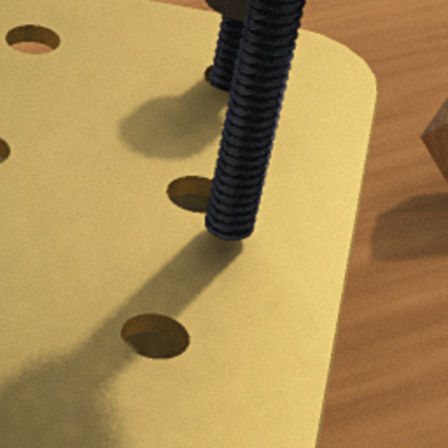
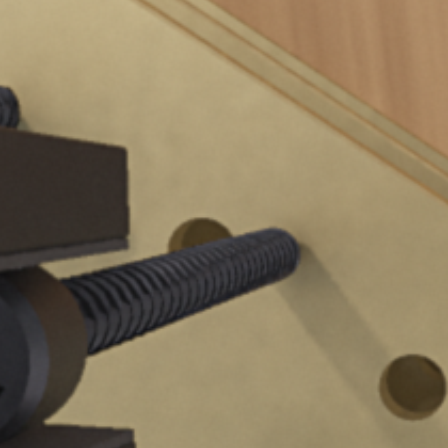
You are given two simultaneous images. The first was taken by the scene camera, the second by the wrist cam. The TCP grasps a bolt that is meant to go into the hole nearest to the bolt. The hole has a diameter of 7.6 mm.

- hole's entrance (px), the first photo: (197, 194)
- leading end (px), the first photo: (228, 226)
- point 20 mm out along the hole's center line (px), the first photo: (225, 51)
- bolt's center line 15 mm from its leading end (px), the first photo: (251, 119)
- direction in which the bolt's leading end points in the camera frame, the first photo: [-0.03, 0.73, 0.68]
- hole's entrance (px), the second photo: (202, 251)
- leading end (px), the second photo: (275, 254)
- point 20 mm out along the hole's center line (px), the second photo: (77, 284)
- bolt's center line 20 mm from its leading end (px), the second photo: (169, 287)
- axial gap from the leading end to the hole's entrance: 1 mm
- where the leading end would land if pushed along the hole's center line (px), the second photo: (280, 252)
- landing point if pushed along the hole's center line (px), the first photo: (226, 236)
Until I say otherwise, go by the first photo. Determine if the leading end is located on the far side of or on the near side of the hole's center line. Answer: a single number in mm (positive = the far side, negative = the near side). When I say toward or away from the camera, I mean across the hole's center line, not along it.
-7
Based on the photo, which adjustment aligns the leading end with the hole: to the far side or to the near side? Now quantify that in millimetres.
7 mm to the far side
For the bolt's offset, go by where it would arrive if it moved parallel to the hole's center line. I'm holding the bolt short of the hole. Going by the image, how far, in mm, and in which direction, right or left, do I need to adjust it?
4 mm, left
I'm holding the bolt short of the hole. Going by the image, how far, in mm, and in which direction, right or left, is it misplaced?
4 mm, right
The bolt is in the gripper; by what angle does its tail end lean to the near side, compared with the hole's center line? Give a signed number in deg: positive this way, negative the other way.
0
